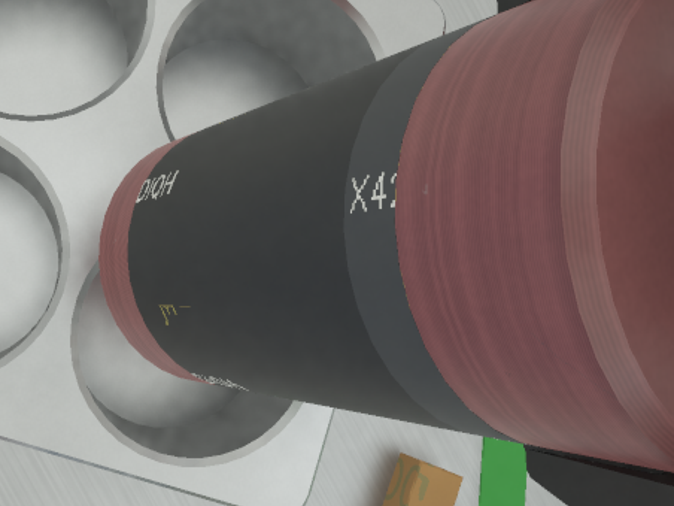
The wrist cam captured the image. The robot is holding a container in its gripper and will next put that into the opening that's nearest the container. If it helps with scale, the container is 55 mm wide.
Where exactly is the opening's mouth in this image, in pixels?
[199, 337]
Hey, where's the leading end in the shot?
[209, 258]
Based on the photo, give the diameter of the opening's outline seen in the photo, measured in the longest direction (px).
241 px
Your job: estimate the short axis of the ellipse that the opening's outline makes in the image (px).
234 px
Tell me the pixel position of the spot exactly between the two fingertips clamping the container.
[520, 229]
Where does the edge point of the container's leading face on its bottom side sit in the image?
[209, 372]
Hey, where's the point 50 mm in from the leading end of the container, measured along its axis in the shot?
[350, 245]
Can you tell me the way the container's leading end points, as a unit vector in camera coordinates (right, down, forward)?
[-0.47, 0.06, 0.88]
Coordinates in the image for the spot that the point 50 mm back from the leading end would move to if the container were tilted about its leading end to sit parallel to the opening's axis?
[271, 242]
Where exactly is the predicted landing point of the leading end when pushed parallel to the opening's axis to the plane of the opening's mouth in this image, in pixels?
[182, 265]
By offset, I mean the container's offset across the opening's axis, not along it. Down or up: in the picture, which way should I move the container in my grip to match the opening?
down
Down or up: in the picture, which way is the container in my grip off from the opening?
up
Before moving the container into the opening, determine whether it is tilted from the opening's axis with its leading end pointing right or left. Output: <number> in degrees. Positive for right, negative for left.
-17
